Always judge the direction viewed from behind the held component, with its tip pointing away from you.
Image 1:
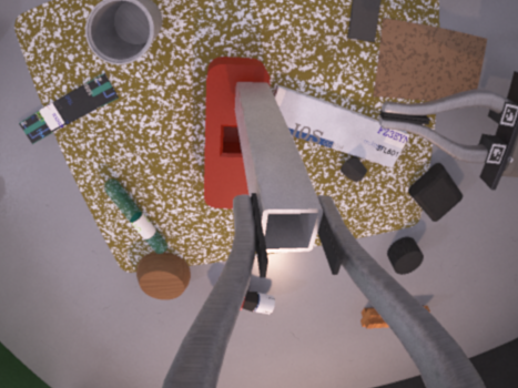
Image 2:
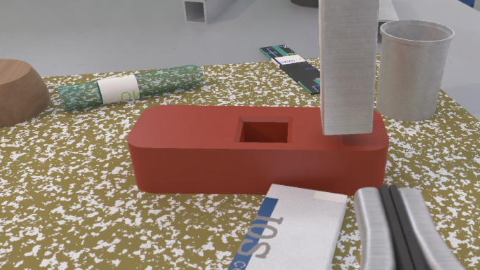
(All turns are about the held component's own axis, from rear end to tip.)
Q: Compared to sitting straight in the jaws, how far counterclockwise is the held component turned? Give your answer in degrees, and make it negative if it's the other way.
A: 0
